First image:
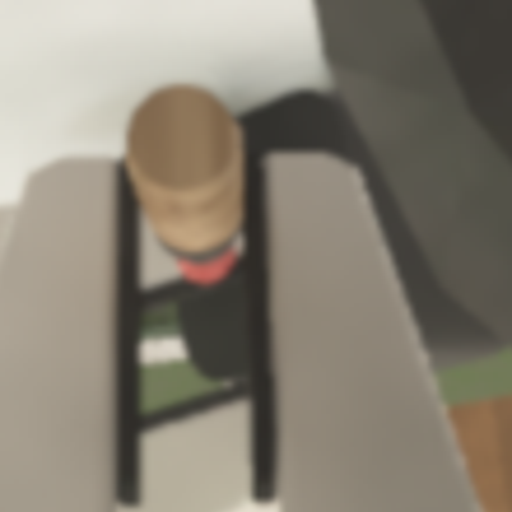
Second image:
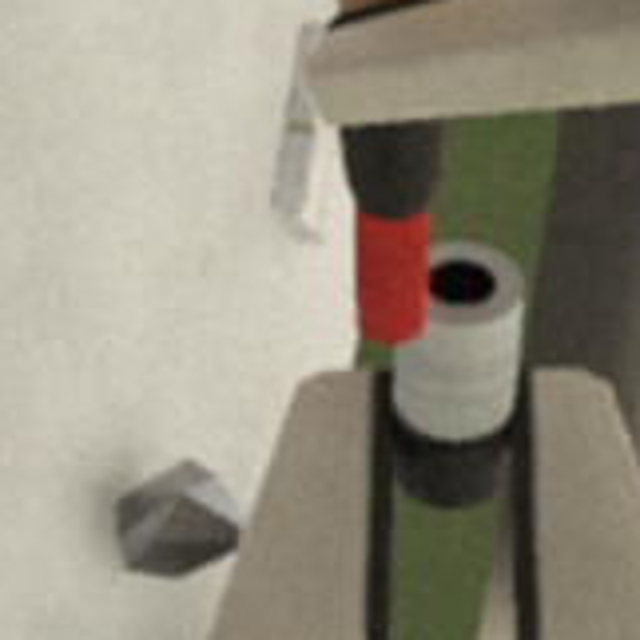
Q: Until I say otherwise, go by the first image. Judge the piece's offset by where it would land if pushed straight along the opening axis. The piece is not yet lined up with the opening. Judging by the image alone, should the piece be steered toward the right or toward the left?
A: Toward the right
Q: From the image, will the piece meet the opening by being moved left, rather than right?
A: No
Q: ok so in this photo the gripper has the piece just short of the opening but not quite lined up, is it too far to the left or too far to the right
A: too far to the left
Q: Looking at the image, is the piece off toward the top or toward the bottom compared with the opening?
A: It's off toward the top of the image.
